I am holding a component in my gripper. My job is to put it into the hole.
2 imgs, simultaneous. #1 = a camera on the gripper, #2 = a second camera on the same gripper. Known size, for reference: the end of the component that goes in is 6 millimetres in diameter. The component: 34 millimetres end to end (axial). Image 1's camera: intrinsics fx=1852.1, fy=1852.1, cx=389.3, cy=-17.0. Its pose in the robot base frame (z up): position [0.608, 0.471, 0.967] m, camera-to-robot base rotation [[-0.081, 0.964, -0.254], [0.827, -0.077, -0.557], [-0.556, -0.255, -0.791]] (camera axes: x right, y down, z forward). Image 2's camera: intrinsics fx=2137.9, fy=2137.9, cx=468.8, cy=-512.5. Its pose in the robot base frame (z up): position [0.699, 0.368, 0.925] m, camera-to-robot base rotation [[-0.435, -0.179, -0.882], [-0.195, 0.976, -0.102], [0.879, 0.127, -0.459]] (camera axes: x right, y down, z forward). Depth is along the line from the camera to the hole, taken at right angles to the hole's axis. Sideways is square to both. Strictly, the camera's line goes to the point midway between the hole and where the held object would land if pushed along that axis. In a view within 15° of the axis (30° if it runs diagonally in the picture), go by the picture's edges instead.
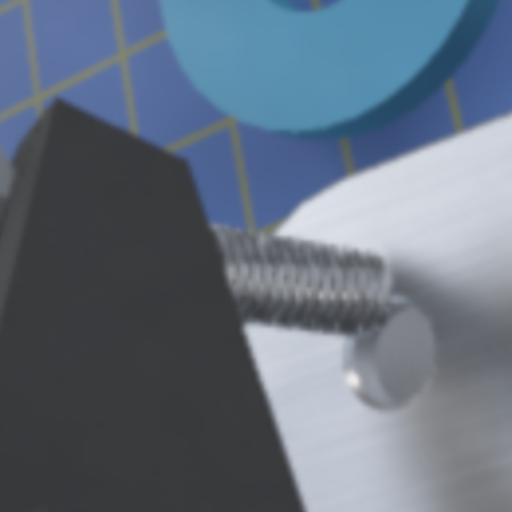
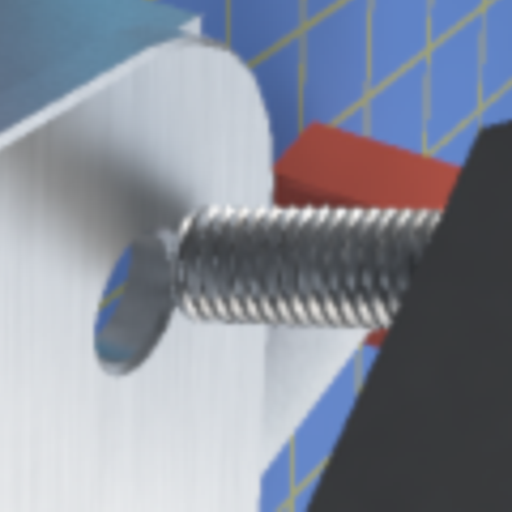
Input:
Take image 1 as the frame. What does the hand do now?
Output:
Swing the component's back end 3 degrees toward the top of the picture and 15 degrees nearer to the camera, pivoting on its tip. Shift the component 3.4 mm toward the bottom of the picture and 2.2 mm nearer to the camera. Then push it straight in.
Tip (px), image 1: (365, 294)
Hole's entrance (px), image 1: (389, 352)
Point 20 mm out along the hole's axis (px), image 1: (195, 318)
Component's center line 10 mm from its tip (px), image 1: (245, 276)
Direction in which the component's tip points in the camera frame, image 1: [0.75, 0.22, 0.62]
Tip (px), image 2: (198, 263)
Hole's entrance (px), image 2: (139, 301)
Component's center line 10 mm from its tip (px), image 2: (361, 268)
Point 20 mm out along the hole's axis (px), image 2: (477, 427)
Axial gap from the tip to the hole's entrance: 0.9 mm
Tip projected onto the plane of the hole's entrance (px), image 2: (185, 259)
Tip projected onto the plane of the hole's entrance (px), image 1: (372, 296)
